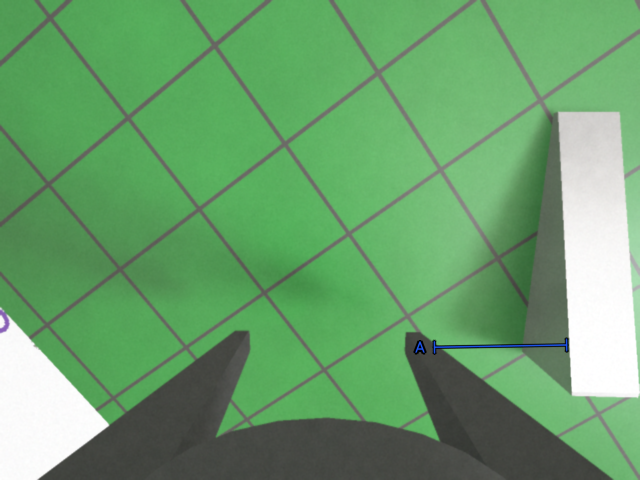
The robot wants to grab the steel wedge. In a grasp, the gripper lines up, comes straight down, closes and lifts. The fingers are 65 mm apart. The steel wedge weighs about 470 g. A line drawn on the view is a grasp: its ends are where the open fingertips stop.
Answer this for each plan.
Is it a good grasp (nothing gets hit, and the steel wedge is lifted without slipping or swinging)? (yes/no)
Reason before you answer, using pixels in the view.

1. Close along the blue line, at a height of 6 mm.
Open fingertips: [434, 347] and [566, 345]
Way in: a finger hits the steel wedge at [616, 388].
Answer: no
